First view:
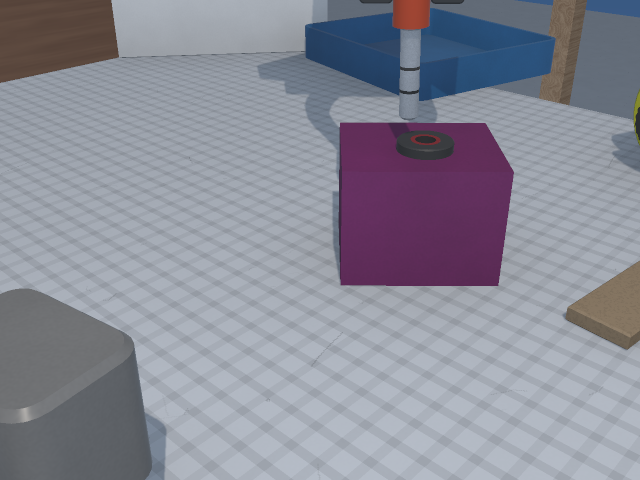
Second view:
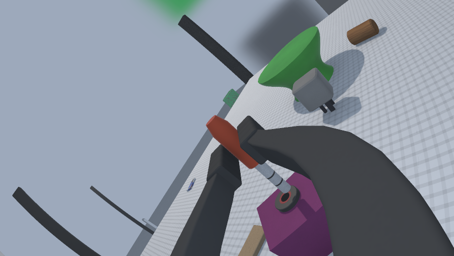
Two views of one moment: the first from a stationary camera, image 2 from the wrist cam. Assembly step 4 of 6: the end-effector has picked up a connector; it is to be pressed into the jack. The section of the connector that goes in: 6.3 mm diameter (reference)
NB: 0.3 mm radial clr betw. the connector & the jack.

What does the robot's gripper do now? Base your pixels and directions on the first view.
Move the connector 6.0 mm right and 3.4 mm to the near side. Then push it straight in.
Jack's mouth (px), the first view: (425, 139)
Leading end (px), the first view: (408, 118)
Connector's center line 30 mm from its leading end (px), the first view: (410, 25)
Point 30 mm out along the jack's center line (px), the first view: (432, 48)
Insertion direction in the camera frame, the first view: [0.00, 0.88, 0.48]
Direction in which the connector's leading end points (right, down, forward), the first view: [0.03, 0.88, 0.47]
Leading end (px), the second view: (287, 189)
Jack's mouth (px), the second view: (285, 197)
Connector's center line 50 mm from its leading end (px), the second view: (230, 138)
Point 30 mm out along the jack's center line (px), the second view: (253, 171)
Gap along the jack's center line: 6.0 mm
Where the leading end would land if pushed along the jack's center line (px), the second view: (293, 194)
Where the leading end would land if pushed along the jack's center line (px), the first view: (407, 135)
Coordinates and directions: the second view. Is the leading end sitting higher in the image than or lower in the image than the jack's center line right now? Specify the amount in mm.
Higher, 4.5 mm
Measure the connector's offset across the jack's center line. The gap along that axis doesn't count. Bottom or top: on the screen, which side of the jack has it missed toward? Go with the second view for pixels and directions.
top
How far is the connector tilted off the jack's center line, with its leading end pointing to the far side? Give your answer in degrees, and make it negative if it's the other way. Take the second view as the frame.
0.8
